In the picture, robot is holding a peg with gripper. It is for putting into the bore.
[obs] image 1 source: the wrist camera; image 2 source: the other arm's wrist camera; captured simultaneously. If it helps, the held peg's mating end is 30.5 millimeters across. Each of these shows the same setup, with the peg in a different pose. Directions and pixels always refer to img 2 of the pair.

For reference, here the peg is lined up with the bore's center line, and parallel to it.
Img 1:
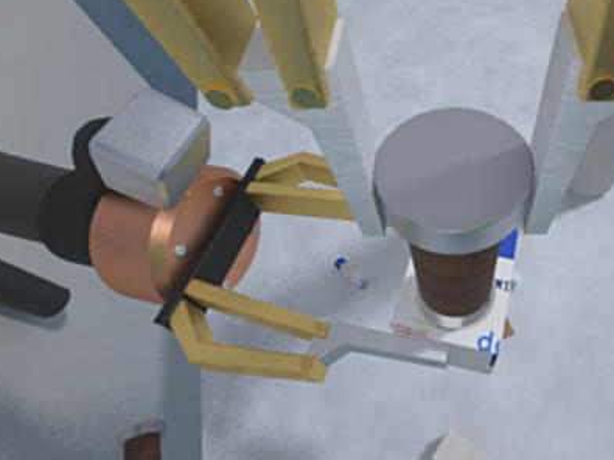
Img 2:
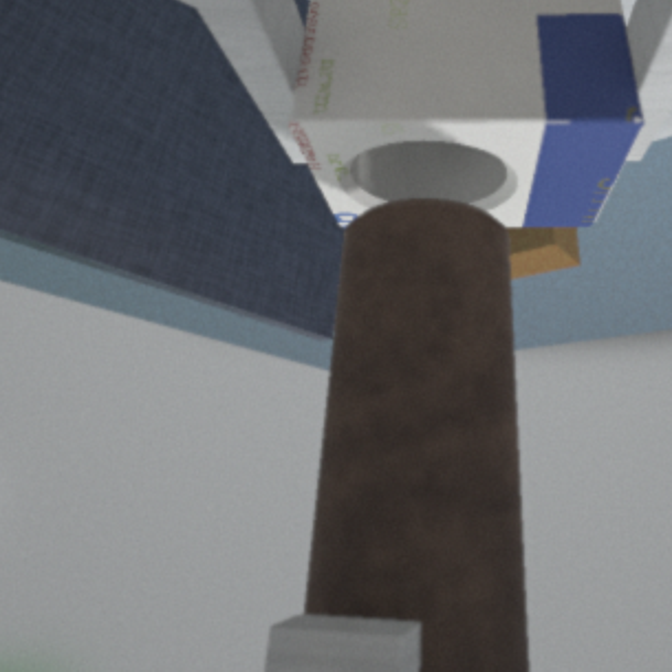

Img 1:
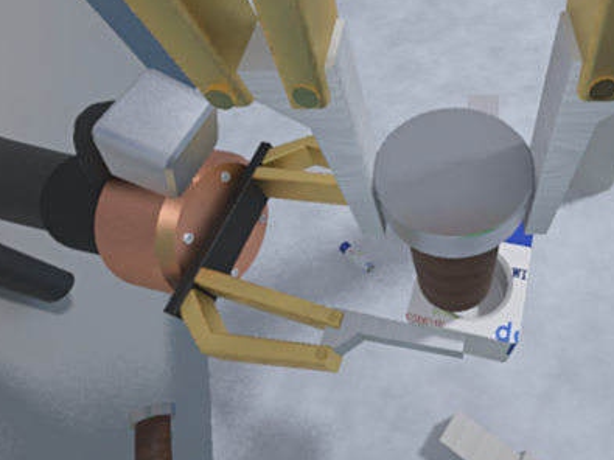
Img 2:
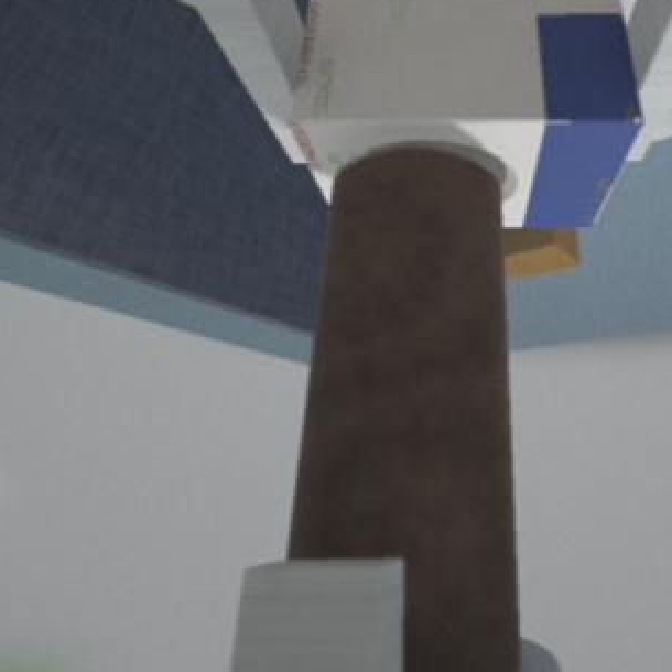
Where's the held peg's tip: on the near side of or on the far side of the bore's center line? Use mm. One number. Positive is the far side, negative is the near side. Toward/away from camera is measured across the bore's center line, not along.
-6.7
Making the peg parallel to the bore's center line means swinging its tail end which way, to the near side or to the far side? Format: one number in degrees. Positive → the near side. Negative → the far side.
0
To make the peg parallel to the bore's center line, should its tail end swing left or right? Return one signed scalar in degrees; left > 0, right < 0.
0
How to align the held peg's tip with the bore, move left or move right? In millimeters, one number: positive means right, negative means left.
2.1
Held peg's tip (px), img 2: (417, 182)
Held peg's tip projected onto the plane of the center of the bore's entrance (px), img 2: (418, 169)
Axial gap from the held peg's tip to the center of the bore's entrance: 2.8 mm

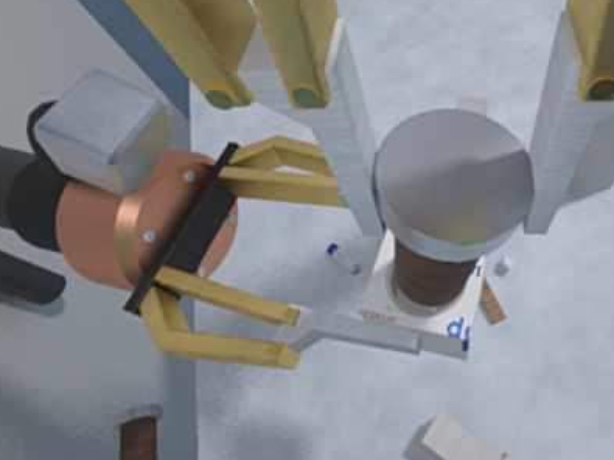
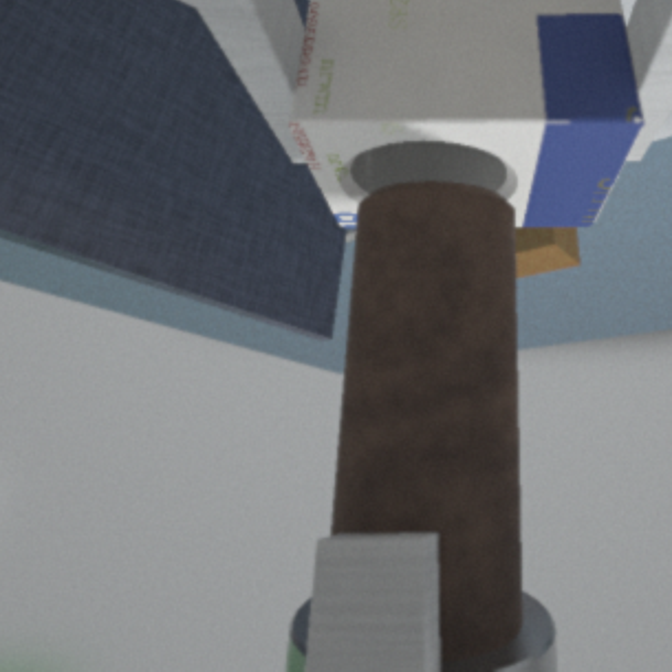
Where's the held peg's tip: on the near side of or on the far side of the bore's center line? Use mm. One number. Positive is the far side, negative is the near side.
1.7
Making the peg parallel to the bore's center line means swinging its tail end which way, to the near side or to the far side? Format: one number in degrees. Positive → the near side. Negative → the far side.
9
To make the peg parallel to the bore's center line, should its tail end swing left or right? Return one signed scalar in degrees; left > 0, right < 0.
-1
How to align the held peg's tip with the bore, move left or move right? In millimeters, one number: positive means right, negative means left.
-1.7
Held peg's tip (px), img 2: (437, 201)
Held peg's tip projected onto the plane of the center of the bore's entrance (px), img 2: (437, 189)
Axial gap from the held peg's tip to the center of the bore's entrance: 2.6 mm

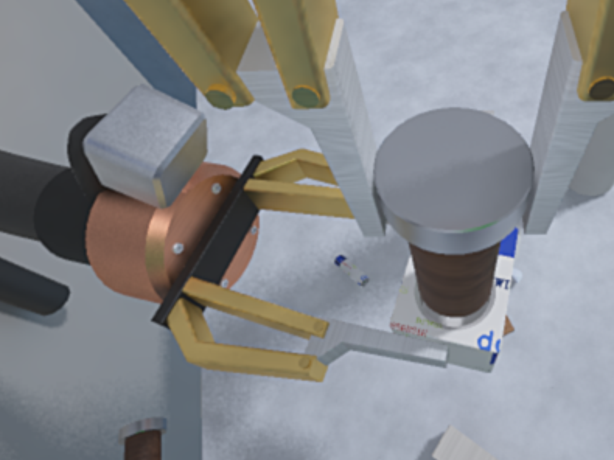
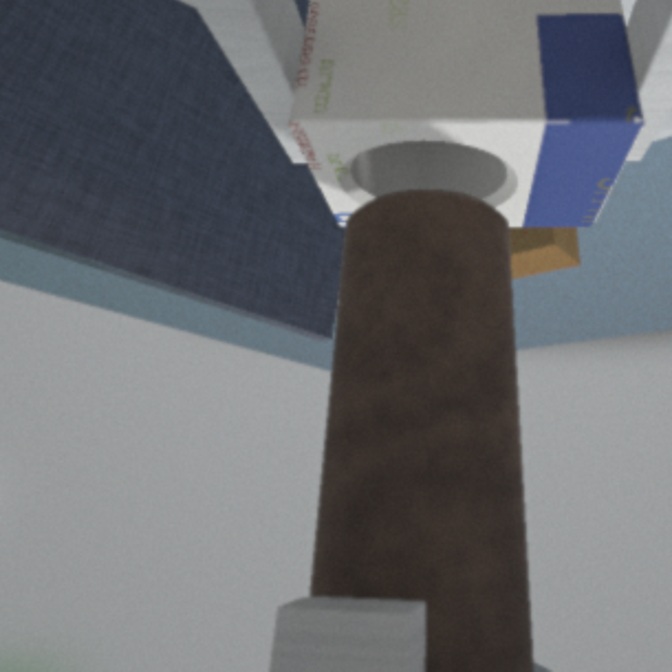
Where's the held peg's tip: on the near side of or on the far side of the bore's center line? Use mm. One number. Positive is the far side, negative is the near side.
0.0
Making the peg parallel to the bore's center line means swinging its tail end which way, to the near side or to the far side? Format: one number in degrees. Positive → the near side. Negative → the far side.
0
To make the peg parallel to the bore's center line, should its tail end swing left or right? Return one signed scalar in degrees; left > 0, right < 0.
0
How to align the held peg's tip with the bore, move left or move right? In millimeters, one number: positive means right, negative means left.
-0.1
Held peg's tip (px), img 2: (428, 219)
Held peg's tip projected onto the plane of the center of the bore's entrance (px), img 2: (429, 185)
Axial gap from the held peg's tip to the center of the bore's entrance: 7.1 mm

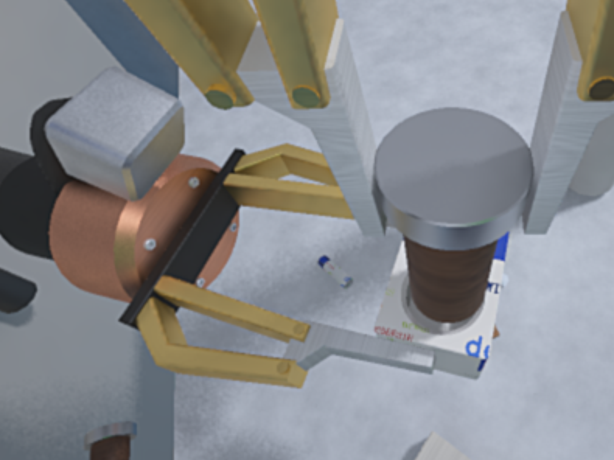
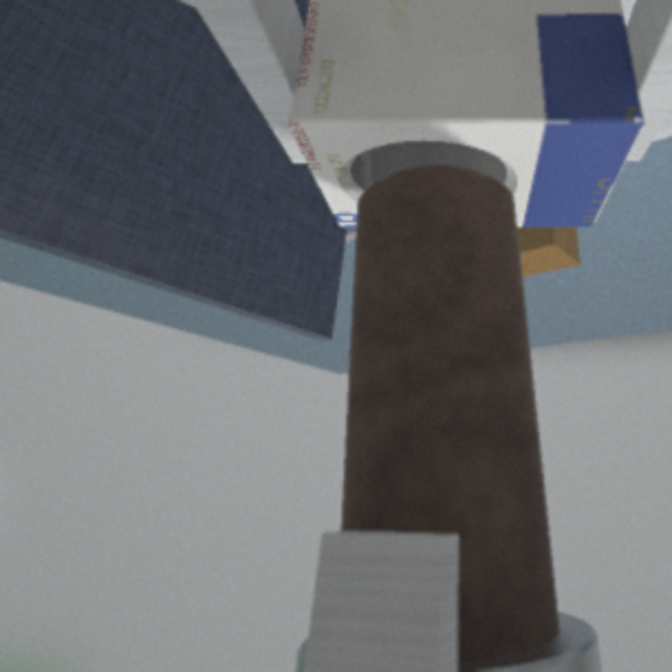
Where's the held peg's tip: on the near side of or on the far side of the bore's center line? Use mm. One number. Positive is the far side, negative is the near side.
1.6
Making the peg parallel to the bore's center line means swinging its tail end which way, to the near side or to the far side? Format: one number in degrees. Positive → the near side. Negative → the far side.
-1
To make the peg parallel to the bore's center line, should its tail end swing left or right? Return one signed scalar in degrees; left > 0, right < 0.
3
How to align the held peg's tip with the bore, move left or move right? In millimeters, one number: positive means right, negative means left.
-1.5
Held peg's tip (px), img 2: (436, 197)
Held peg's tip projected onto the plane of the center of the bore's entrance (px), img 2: (436, 188)
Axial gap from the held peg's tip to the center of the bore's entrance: 1.9 mm

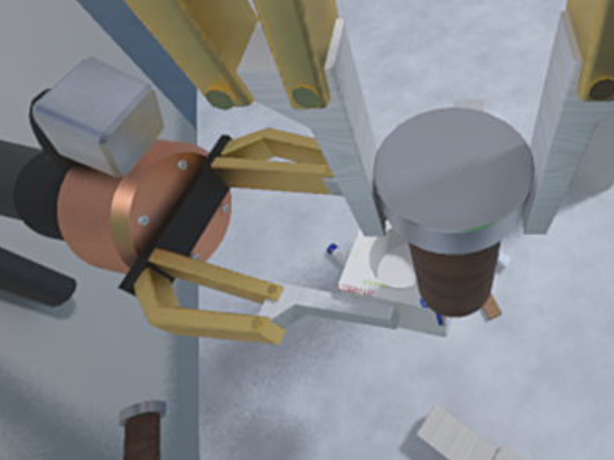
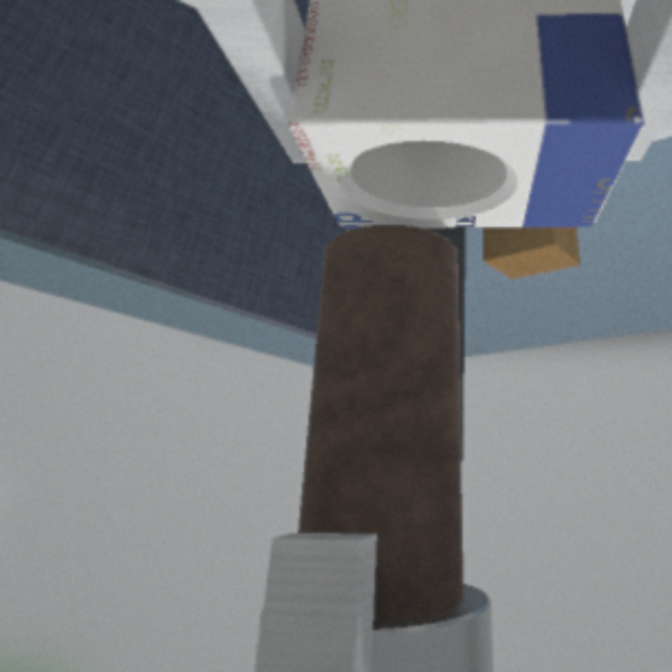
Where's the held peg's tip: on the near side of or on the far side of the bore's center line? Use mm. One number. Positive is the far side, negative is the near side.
27.0
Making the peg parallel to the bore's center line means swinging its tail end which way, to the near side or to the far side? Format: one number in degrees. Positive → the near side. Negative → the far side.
2
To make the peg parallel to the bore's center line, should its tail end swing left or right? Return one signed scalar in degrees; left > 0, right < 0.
1
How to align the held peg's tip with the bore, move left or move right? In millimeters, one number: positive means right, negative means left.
7.2
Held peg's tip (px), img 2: (391, 244)
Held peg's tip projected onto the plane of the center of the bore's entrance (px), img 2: (392, 233)
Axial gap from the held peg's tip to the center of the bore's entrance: 2.5 mm
